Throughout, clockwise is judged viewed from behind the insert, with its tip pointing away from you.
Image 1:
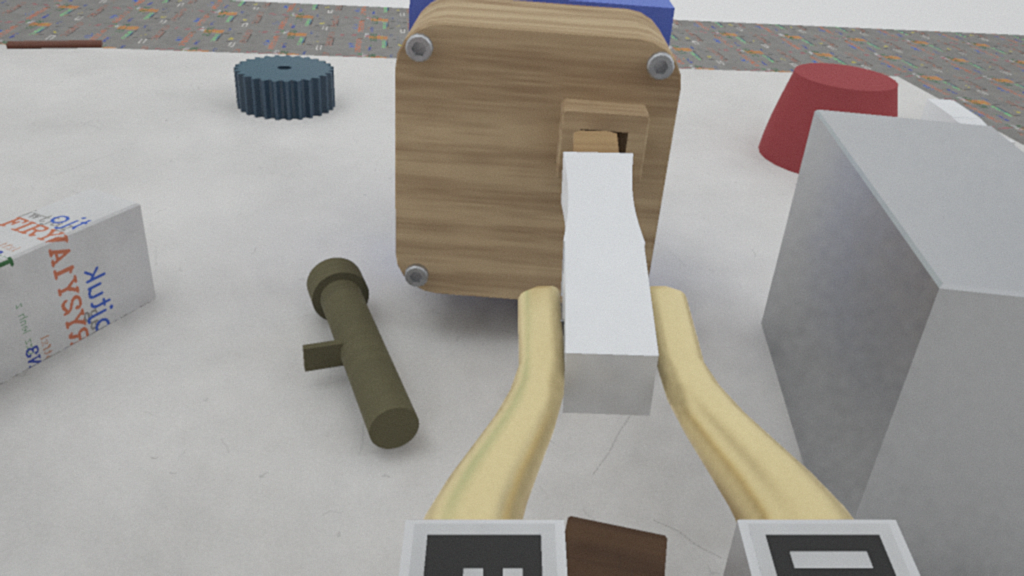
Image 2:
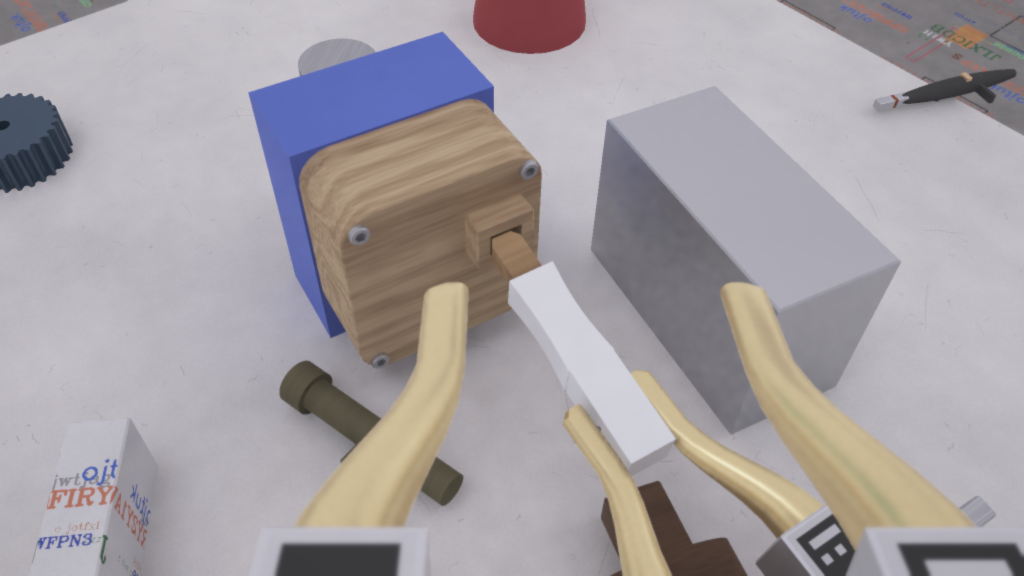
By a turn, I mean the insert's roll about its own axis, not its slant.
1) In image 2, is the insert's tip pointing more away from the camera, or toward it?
Away

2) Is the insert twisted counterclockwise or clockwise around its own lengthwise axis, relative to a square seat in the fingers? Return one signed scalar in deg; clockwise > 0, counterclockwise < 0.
0

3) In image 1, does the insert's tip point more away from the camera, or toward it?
Away
